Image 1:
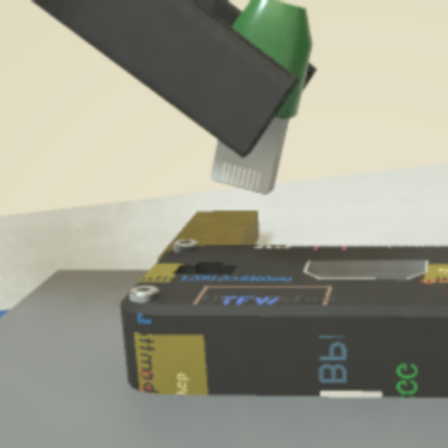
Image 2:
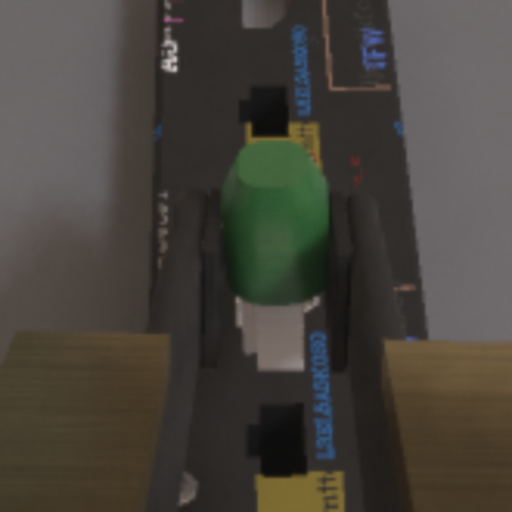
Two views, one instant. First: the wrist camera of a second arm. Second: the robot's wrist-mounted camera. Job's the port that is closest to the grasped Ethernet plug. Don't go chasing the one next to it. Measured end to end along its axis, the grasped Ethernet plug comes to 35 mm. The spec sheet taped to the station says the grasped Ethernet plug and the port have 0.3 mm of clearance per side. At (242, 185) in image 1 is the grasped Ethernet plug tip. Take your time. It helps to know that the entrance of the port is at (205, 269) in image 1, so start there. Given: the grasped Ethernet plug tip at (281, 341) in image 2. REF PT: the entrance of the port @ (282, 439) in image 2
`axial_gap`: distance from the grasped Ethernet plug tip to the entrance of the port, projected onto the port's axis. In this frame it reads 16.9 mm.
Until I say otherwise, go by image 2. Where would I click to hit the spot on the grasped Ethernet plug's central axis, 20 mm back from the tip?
(277, 244)

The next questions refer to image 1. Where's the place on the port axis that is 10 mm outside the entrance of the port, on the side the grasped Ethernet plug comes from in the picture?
(201, 220)

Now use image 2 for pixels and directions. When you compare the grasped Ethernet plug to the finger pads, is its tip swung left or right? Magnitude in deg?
4° right

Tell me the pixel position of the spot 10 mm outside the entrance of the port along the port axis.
(284, 413)

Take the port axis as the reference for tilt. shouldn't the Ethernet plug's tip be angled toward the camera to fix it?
no

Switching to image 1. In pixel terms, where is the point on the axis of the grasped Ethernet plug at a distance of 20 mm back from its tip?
(263, 82)

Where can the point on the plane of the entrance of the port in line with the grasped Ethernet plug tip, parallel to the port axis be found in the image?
(246, 269)

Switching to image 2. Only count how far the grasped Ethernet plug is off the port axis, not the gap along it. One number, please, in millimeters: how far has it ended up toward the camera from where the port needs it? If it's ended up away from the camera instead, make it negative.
-8.4 mm

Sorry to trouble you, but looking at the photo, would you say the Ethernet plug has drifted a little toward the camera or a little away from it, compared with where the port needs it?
away

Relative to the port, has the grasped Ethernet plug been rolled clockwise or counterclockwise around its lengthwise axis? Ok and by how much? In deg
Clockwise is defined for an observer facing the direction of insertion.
3° clockwise

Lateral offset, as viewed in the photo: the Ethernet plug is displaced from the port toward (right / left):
Left

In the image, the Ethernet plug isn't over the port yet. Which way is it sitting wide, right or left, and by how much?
Left, 1.0 mm

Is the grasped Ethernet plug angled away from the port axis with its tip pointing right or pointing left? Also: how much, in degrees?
4° right

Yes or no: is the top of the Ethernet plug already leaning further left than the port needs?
yes

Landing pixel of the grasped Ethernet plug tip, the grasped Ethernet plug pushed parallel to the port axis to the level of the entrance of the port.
(279, 390)

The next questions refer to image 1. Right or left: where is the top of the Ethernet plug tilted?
right

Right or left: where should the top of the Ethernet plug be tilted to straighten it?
left
